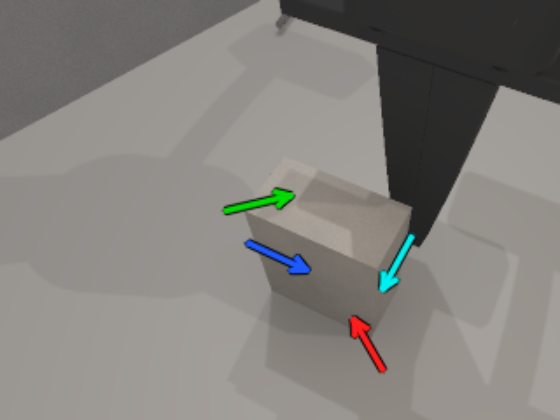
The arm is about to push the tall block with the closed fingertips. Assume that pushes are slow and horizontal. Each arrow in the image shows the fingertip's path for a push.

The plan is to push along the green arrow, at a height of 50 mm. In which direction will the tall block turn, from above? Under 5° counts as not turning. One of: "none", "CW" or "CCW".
CW

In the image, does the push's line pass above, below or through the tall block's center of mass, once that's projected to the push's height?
Above it

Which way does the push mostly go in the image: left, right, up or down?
right

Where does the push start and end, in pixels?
From (225, 210) to (290, 195)
